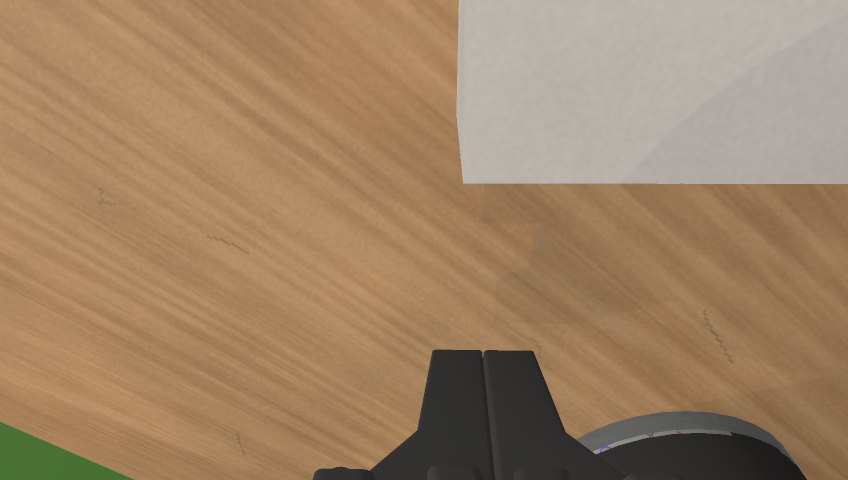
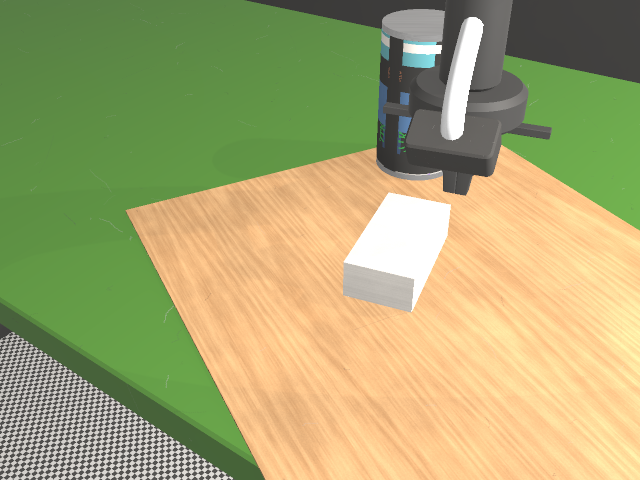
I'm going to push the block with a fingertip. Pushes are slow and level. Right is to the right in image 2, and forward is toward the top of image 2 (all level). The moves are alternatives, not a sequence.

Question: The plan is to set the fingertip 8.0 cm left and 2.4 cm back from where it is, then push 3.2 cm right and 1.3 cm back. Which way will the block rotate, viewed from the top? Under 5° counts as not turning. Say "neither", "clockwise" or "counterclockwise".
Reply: clockwise

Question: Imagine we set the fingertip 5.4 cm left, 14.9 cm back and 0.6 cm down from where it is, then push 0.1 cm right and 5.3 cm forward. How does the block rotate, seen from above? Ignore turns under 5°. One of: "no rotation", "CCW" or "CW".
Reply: no rotation

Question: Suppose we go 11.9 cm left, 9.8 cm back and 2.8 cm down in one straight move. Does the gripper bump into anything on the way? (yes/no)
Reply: yes

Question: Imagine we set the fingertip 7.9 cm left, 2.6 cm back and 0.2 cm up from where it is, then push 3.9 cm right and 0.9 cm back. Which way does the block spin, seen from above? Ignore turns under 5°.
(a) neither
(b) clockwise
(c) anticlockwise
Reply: b

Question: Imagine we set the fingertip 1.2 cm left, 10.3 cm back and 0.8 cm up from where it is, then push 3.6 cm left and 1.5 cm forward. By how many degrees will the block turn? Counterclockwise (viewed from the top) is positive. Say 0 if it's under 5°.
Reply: -14

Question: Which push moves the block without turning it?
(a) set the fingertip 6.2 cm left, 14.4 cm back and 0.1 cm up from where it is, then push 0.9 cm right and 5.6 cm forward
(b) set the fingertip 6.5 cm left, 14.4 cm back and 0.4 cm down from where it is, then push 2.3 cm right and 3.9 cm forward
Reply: (a)

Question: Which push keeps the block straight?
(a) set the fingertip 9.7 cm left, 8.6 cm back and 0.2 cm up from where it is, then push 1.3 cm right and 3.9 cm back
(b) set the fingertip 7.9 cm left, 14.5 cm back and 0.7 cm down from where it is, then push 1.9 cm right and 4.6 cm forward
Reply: (b)

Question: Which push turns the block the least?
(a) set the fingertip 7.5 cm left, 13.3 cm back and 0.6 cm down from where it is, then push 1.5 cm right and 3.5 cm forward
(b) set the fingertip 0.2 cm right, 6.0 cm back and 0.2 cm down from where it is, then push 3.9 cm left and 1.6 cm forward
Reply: (a)
